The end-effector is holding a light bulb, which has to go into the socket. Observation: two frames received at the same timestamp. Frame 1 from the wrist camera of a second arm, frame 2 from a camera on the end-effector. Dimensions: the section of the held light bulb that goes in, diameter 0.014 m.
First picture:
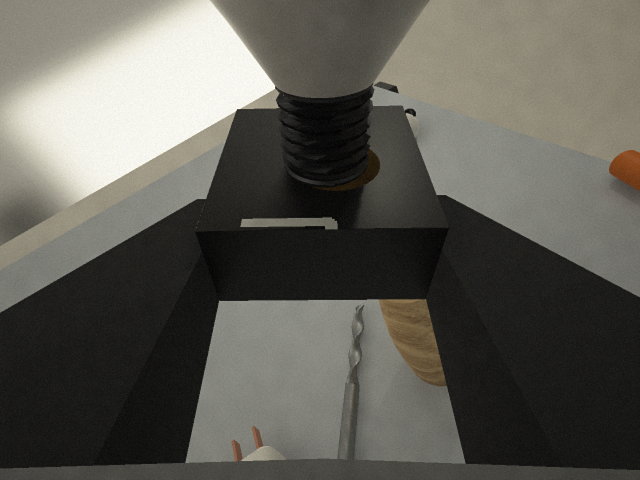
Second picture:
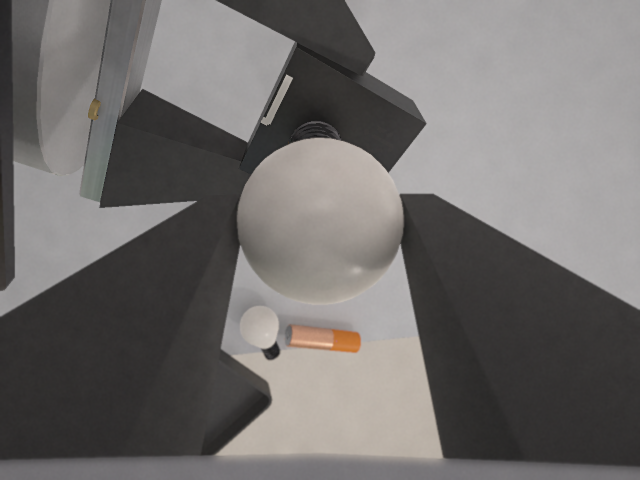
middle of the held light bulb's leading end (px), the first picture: (325, 164)
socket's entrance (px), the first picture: (335, 163)
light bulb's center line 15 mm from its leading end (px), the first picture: (323, 69)
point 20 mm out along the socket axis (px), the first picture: (338, 30)
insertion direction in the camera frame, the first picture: [0.03, 0.72, 0.69]
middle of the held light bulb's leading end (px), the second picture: (315, 145)
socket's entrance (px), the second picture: (315, 151)
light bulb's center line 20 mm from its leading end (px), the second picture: (317, 187)
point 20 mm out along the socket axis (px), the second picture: (314, 194)
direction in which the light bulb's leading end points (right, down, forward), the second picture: [-0.02, -0.62, 0.78]
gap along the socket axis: 0.4 mm
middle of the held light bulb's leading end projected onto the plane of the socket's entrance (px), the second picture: (315, 144)
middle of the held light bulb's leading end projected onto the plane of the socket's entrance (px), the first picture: (325, 166)
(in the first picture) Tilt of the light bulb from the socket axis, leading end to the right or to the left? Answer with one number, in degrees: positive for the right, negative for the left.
1
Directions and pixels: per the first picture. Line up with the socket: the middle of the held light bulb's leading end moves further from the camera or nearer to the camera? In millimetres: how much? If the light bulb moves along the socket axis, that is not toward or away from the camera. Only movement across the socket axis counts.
0.9 mm further
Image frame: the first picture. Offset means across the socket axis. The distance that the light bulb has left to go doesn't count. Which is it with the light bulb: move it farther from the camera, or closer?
Move it farther from the camera, 0.9 mm.
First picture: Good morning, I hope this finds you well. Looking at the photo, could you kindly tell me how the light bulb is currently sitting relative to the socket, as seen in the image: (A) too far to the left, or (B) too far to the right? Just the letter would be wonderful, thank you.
A
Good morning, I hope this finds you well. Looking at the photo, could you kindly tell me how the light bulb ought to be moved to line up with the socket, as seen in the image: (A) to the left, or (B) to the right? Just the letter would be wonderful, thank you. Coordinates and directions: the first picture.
B
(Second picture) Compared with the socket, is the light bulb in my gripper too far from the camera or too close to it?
It's too close to the camera.
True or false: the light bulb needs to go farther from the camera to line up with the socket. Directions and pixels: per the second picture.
True
